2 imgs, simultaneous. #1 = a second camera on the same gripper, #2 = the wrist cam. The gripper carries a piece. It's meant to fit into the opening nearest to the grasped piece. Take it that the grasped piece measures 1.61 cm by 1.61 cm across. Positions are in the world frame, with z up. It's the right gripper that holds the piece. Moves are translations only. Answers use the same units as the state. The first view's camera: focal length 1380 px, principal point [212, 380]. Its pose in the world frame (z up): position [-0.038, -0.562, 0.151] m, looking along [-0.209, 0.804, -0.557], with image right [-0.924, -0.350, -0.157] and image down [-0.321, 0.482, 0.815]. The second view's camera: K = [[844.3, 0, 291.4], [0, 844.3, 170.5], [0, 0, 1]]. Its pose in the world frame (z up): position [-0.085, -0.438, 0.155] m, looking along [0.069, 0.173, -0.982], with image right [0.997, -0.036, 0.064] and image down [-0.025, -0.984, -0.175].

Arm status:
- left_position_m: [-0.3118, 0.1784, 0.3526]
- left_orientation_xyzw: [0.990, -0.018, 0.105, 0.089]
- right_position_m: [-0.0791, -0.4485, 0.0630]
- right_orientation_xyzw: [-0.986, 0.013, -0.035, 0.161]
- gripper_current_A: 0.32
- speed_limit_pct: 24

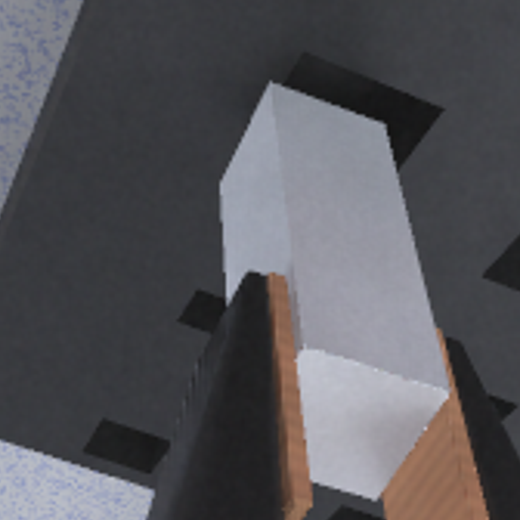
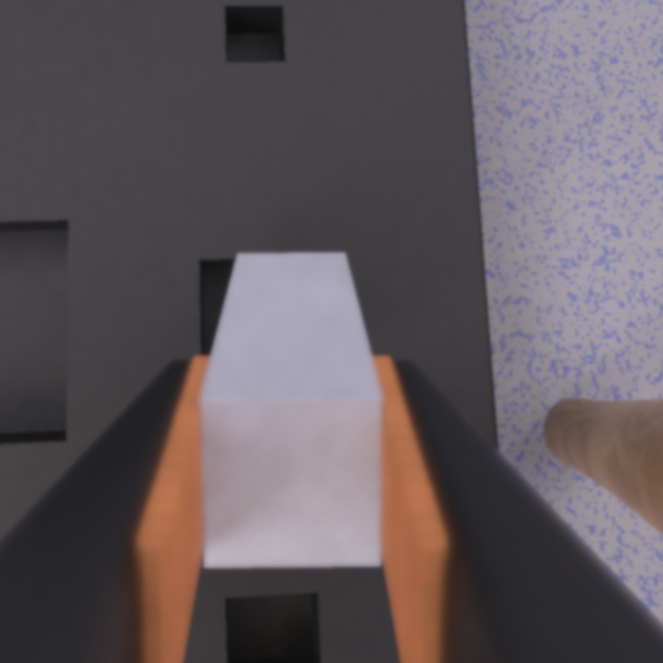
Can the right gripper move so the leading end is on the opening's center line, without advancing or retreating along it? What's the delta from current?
[-0.0042, -0.0022, 0.0000]
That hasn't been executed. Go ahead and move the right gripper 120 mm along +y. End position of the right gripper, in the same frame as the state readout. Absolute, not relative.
[-0.0791, -0.3285, 0.0630]
